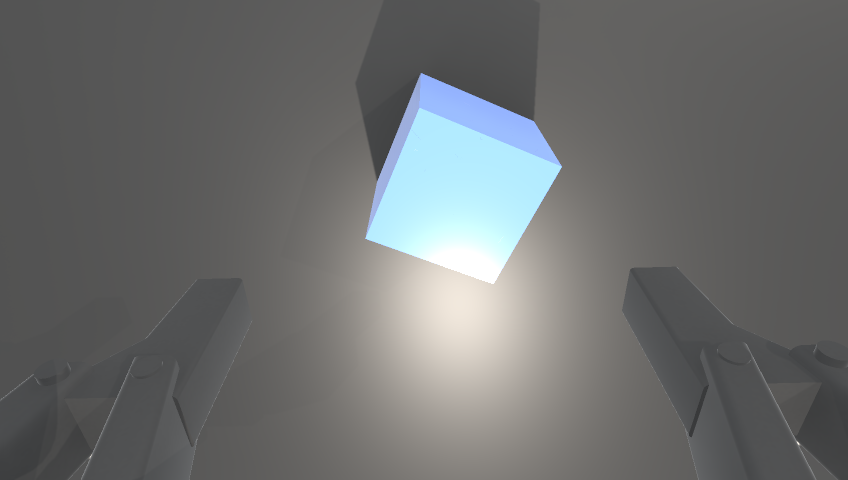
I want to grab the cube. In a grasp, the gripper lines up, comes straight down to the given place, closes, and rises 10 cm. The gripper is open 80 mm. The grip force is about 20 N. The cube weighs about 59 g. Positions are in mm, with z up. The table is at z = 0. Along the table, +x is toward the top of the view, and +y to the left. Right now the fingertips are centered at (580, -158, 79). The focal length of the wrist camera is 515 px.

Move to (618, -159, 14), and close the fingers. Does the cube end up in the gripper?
No
